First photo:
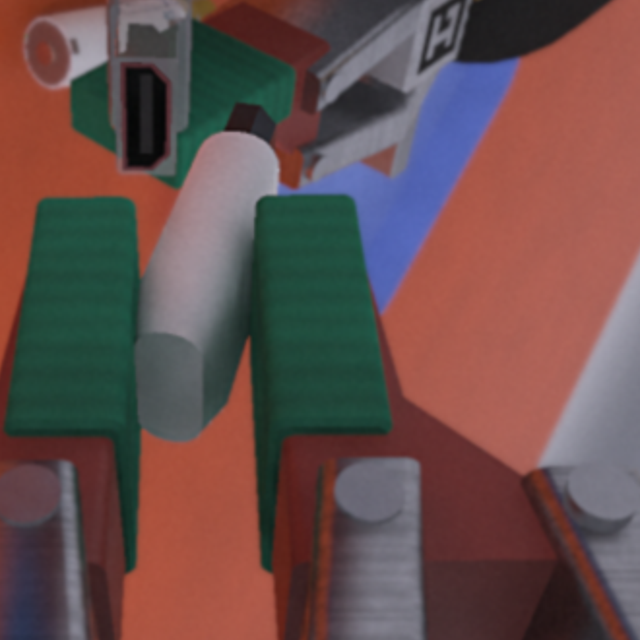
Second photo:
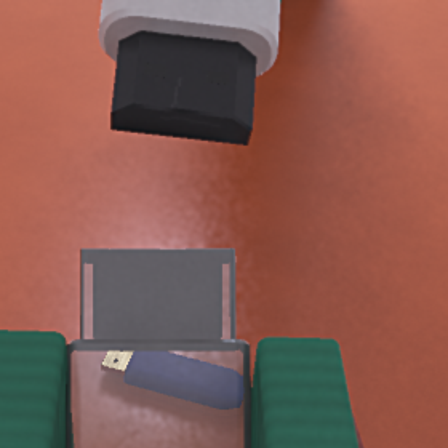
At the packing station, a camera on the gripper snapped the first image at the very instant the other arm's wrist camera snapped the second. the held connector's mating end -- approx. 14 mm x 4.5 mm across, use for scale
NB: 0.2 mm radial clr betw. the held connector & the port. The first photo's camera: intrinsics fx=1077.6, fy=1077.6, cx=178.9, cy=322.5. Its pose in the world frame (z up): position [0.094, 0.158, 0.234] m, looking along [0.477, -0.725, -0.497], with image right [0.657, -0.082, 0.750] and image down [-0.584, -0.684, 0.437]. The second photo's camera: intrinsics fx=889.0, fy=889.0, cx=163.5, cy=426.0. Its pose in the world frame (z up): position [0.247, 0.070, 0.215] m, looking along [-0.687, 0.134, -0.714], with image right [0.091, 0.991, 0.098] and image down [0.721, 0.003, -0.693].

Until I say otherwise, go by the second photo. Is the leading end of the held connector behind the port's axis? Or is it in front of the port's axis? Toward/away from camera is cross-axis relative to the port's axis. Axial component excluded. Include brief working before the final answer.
The second photo: tip at (181, 125), port at (157, 256)
The first photo: tip at (254, 159), port at (146, 119)
Let g be the gap along the axis, d the offset away from the second photo's camera, and s the offset to the right in the second photo
s ≈ 2.6 mm
In the second photo it looks 12.6 mm out along the axis: 0.97 g - 0.24 d = 12.6
In the first photo it looks 12.1 mm across the axis (right is positive): -1.0 d = 12.1
Solving: g = 10.0 mm, d = -12.1 mm
So: In front

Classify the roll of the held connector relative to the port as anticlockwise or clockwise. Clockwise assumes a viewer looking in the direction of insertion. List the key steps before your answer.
Across its tip, its midline runs from (110, 117) to (251, 133)
Matched to the port, that would run from (110, 119) to (252, 132)
So it's rolled about 2° anticlockwise
So: Anticlockwise

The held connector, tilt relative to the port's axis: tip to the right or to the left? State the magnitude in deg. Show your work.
Tip at (181, 125)
10 mm back along its center line: (188, 41)
If it were straight, that would be at (180, 26)
The difference has a component of 7.9 px to the right
At about 9.98 px/mm, that's 7.9 / 9.98 = 0.8 mm
Its tail end leans asin(0.8 / 10) = 5° that way, so its tip points to the left
So: 5° left

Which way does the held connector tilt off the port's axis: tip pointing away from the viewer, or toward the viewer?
Toward

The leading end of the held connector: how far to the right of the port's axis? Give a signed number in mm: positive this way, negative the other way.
2.6

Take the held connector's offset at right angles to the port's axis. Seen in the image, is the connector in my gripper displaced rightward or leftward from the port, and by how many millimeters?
Rightward, 2.6 mm
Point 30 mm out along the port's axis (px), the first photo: (136, 300)
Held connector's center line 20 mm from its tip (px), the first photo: (213, 269)
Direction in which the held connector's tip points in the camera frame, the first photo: [0.25, -0.64, 0.73]
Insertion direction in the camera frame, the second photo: [0.00, 1.00, -0.06]
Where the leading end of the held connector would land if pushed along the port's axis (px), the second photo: (182, 225)
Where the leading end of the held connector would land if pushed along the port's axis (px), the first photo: (251, 106)
